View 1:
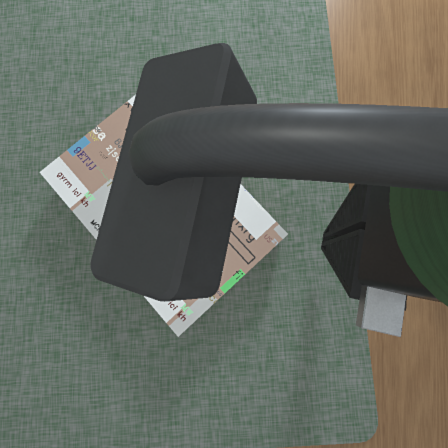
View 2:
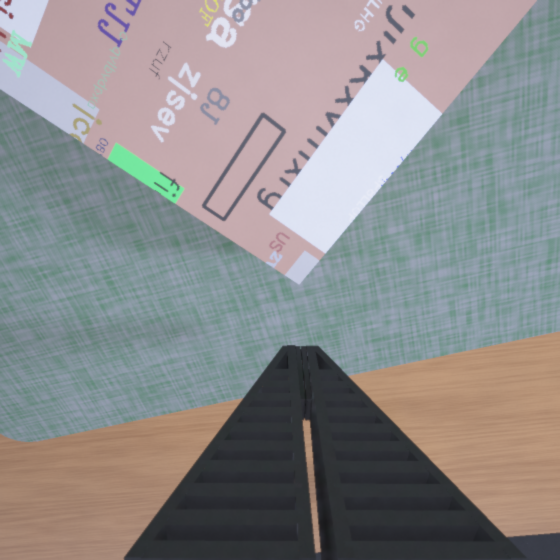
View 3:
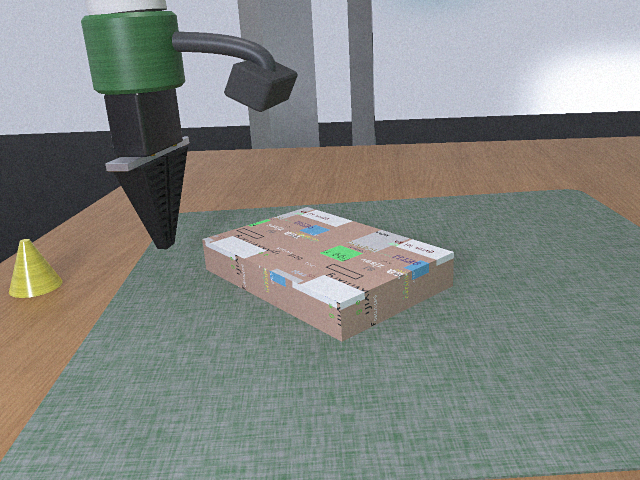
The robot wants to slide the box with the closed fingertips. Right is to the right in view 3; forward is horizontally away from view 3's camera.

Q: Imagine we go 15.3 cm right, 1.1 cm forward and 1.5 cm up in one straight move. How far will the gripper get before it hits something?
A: About 3.0 cm
